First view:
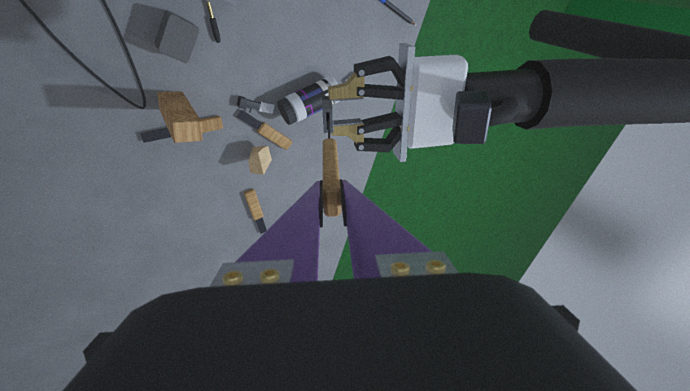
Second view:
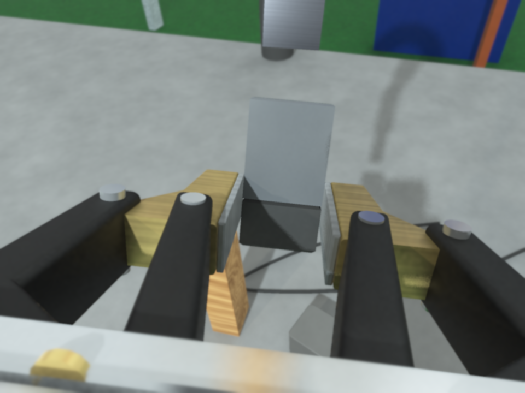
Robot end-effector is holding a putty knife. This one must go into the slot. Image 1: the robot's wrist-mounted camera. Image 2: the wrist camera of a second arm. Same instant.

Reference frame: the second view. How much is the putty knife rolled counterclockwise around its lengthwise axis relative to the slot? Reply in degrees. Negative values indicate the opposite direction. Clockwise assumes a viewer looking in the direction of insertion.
0.0

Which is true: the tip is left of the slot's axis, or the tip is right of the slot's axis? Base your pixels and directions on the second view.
Left

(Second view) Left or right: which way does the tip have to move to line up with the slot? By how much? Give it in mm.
Right, 1.7 mm

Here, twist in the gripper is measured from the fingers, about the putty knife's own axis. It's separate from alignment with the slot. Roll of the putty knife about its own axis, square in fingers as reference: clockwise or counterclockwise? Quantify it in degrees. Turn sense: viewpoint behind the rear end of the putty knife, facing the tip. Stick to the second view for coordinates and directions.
0.0°

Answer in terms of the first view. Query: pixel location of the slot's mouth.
(328, 121)

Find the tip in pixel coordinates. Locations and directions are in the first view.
(328, 128)

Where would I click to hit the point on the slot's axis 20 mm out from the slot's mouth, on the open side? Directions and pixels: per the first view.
(328, 130)

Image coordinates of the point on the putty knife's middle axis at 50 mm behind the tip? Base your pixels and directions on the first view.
(330, 158)

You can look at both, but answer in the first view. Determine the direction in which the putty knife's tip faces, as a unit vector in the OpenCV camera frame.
[-0.06, -0.54, 0.84]

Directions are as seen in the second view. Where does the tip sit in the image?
(290, 48)

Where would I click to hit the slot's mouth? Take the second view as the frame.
(292, 100)

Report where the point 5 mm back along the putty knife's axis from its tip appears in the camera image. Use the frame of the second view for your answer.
(292, 24)

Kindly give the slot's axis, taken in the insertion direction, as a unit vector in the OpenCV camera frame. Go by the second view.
[-0.09, 0.96, 0.27]

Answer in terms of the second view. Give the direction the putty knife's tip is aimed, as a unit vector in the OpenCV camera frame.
[-0.07, 0.96, 0.27]

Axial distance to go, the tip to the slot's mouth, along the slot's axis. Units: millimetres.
11.3 mm

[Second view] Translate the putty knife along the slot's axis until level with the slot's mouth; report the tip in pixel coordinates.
(285, 99)

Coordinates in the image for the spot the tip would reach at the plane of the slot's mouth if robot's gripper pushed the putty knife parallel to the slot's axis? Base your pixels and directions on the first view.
(328, 123)

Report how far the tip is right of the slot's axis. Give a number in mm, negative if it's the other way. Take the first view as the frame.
0.2
